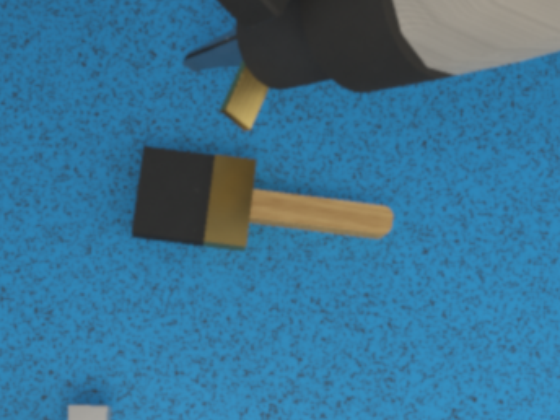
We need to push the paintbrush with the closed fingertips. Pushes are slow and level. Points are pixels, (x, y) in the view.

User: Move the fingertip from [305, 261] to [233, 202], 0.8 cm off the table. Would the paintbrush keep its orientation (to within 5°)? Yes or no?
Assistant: Yes
